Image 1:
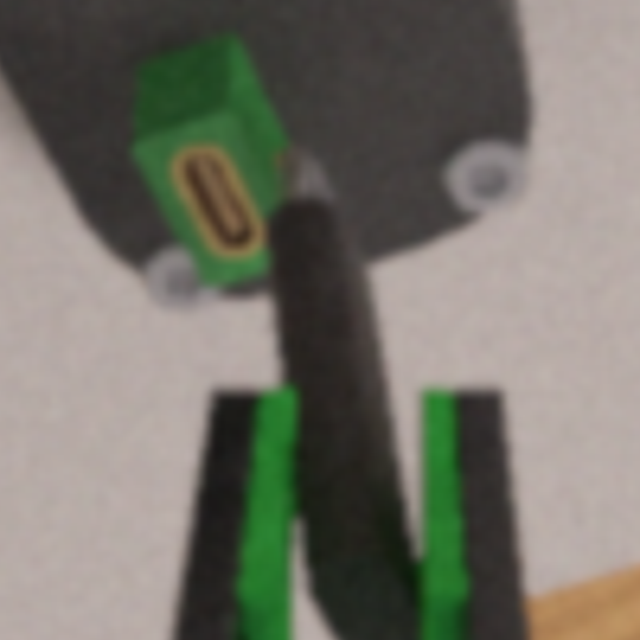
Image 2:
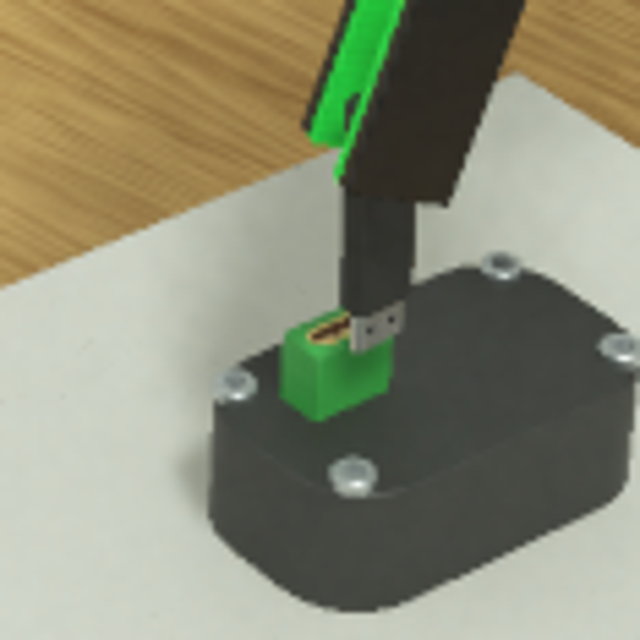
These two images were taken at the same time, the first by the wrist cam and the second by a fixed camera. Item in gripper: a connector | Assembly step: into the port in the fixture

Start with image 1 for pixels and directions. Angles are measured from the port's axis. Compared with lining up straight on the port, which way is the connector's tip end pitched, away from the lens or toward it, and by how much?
Toward the lens, 3.5°
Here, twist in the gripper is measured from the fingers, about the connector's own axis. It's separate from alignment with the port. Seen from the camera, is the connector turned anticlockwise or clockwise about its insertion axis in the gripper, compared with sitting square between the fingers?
Anticlockwise
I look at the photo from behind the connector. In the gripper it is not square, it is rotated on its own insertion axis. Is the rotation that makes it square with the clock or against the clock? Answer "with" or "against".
with
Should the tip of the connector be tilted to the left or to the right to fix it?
The tip should be tilted to the right.
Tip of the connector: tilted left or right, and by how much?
Left by 4.5°
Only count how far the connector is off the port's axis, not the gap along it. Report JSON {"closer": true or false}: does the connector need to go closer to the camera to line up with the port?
{"closer": false}
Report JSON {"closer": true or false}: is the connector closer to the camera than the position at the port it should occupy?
{"closer": true}
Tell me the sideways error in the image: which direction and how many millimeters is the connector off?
Right, 6 mm
